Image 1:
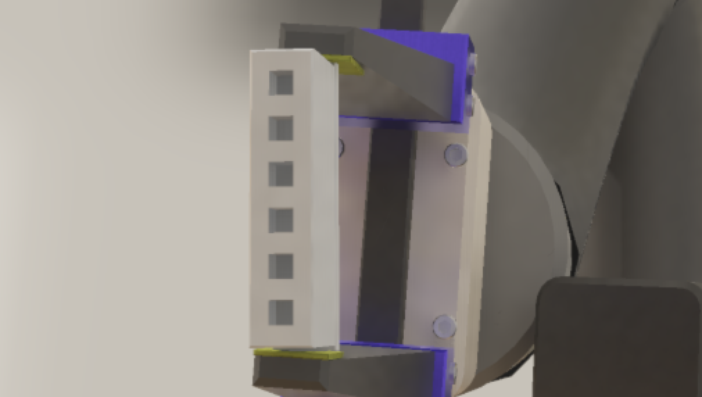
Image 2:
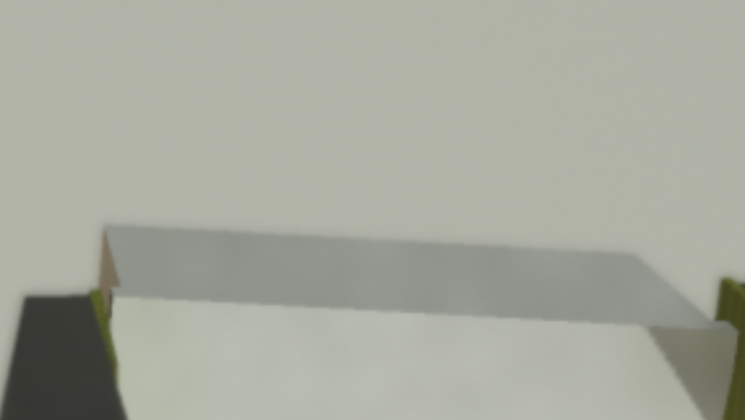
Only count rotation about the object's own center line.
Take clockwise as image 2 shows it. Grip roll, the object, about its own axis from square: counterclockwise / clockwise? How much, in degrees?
Clockwise, 4°
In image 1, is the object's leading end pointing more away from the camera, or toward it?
Toward
